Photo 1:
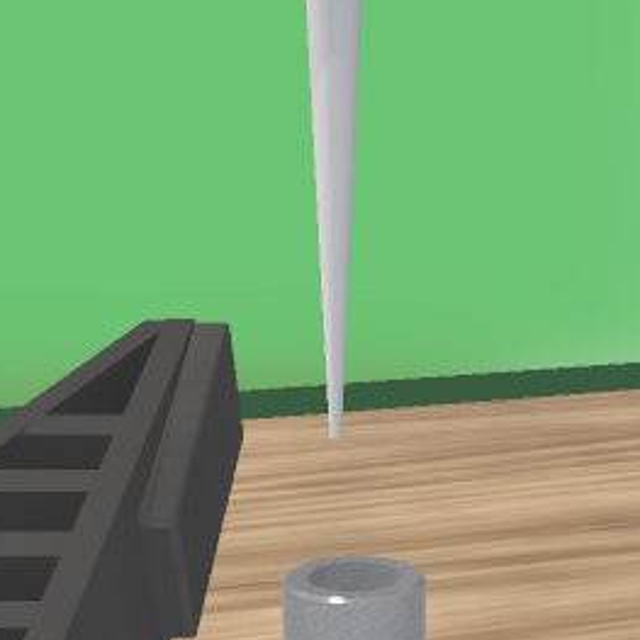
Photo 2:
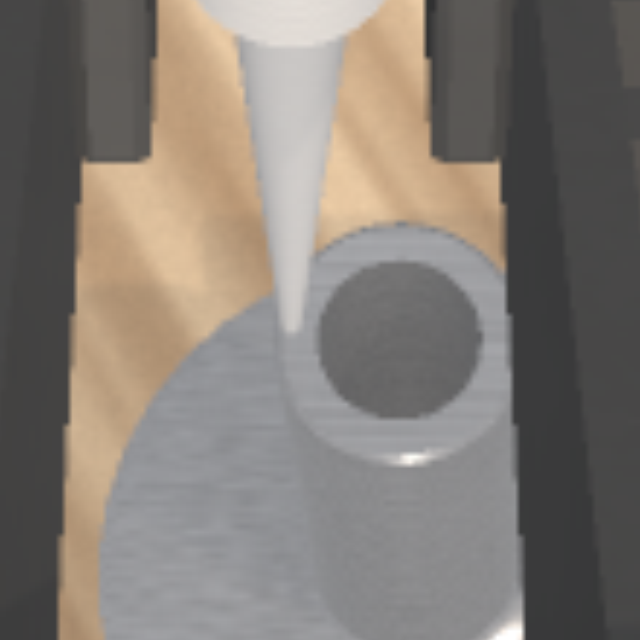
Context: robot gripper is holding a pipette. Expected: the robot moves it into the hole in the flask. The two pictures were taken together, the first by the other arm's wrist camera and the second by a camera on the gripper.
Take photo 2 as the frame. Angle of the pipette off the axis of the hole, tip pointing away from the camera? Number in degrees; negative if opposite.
-1
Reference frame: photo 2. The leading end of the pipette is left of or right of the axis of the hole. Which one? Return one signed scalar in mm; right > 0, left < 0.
-5.6
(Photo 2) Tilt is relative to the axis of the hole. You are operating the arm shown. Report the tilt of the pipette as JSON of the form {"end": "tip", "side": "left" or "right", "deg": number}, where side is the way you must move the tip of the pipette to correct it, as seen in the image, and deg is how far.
{"end": "tip", "side": "right", "deg": 3}
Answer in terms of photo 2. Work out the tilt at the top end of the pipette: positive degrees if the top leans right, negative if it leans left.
+3°
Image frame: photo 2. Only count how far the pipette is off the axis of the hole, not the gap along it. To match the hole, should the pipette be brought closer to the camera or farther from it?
Farther
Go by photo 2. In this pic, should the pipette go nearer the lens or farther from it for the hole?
Farther
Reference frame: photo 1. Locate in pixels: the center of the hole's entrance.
(354, 576)
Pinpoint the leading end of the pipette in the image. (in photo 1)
(335, 437)
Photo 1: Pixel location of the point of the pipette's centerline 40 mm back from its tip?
(334, 22)
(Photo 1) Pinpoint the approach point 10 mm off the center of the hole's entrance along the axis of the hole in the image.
(353, 476)
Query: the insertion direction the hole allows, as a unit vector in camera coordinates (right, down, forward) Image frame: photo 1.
[-0.02, 0.97, 0.22]
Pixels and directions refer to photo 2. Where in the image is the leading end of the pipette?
(290, 323)
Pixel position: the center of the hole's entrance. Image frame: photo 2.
(399, 339)
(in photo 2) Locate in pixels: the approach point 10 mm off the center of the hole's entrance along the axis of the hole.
(394, 281)
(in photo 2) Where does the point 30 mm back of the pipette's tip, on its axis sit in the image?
(290, 101)
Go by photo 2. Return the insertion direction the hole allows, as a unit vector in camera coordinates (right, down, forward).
[0.05, 0.46, 0.89]
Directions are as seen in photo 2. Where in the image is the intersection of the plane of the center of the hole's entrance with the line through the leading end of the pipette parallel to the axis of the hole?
(302, 393)
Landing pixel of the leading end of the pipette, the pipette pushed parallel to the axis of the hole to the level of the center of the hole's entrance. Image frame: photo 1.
(337, 558)
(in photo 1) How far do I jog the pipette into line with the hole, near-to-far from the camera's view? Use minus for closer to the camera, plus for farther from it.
-5.9 mm
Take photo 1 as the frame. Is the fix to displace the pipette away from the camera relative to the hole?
No
